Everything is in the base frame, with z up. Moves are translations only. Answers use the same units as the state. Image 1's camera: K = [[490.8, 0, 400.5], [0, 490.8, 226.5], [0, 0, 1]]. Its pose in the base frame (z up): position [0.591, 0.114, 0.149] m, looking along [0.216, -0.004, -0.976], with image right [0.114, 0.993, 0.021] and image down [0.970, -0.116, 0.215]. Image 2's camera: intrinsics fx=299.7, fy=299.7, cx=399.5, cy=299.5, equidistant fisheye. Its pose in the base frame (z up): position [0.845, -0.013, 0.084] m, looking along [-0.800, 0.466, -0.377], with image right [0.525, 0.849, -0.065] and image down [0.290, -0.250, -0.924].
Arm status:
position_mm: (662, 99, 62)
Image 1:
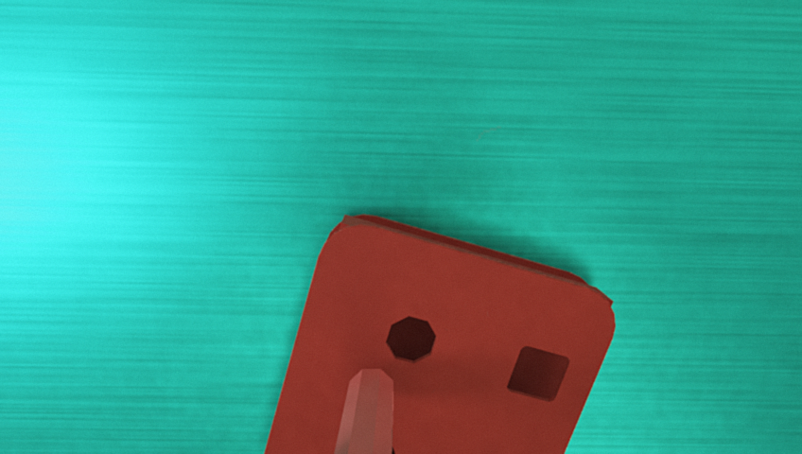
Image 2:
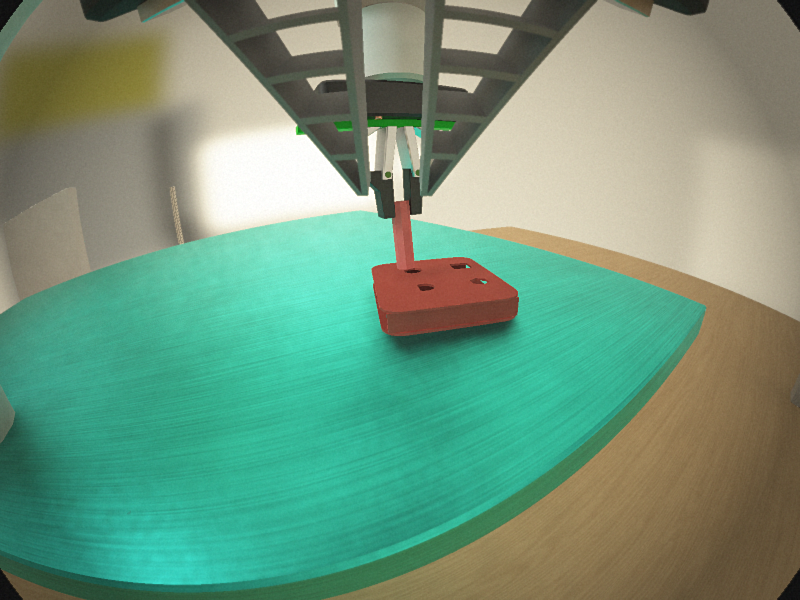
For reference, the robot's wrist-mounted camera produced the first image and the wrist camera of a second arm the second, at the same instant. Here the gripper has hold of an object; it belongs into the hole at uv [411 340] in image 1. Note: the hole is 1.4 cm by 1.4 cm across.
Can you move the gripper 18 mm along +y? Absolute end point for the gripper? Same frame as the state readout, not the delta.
(662, 117, 62)
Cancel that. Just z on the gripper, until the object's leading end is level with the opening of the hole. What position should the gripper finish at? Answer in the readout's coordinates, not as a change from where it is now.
(662, 99, 55)
